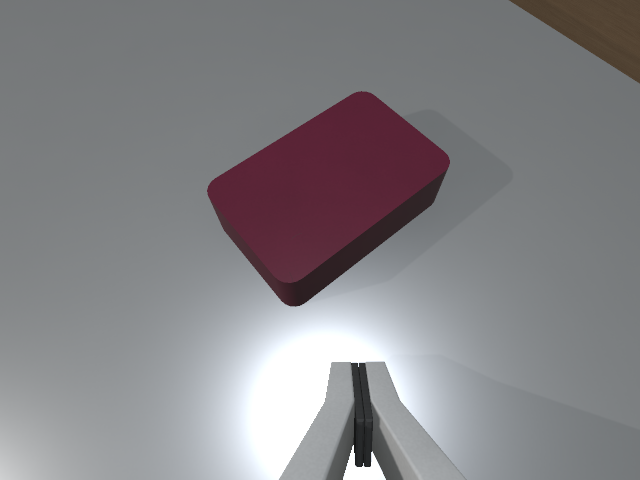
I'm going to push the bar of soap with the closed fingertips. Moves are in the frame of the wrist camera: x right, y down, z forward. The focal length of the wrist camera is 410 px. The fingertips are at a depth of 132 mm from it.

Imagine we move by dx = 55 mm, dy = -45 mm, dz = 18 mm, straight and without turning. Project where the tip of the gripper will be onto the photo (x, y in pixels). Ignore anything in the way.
(503, 241)

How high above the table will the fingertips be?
14 mm

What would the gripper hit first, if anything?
Nothing

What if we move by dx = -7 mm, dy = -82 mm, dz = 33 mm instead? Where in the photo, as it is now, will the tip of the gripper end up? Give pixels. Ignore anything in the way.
(331, 151)

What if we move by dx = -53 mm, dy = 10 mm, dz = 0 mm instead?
(191, 414)

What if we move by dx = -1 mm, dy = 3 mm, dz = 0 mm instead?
(353, 391)
